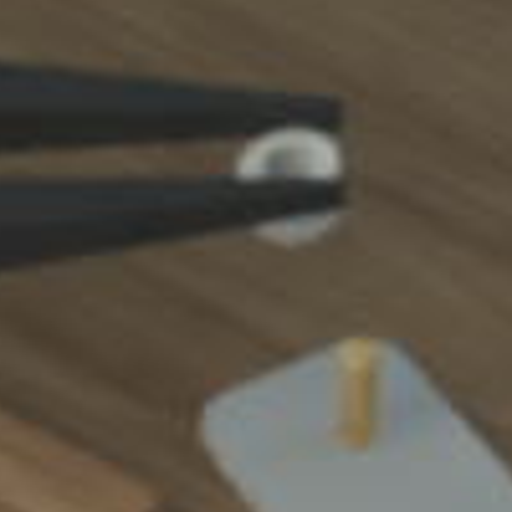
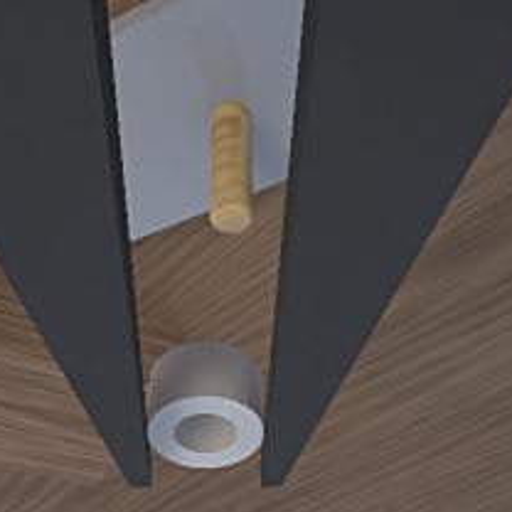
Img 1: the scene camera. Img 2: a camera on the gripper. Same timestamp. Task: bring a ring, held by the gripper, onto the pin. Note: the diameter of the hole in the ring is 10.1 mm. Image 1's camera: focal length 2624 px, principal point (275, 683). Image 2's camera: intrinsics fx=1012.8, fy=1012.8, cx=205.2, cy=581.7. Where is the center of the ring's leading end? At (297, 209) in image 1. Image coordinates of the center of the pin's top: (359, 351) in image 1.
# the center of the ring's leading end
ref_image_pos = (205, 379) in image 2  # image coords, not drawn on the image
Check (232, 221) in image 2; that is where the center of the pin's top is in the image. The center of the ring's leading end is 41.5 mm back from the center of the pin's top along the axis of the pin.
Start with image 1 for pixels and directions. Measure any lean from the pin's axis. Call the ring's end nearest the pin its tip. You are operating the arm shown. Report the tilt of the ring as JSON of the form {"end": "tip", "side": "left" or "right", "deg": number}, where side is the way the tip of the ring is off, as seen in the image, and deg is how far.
{"end": "tip", "side": "right", "deg": 9.7}
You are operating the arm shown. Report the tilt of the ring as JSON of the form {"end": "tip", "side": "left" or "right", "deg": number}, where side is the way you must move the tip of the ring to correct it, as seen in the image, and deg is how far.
{"end": "tip", "side": "left", "deg": 9.7}
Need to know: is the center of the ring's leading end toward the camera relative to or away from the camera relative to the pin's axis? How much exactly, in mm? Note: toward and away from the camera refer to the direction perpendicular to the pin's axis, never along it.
toward, 5 mm
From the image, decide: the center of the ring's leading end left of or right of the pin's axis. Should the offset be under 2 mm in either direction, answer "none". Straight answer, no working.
left
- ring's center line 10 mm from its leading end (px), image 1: (288, 168)
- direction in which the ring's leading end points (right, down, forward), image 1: [0.16, 0.61, 0.78]
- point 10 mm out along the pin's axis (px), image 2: (232, 265)
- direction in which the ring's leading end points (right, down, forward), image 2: [0.00, -0.87, 0.49]
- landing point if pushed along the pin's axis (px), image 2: (206, 172)
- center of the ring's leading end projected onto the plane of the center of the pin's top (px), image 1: (295, 368)
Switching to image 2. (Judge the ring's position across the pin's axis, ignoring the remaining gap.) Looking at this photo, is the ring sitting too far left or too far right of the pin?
It's sitting too far left.
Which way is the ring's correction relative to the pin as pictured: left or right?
Right
